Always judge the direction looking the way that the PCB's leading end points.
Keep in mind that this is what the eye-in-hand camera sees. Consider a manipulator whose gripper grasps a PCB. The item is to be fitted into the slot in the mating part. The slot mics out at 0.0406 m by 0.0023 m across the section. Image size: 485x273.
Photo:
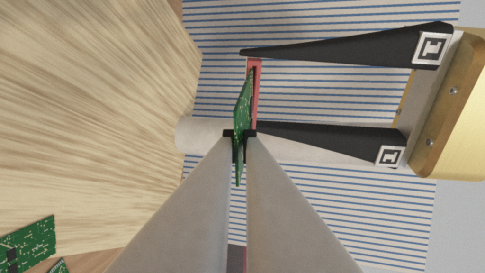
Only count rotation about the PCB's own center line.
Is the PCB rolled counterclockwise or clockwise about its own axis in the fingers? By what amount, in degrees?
counterclockwise, 1°

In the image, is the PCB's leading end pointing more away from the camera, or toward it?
away

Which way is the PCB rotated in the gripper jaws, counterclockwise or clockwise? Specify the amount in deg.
counterclockwise, 1°
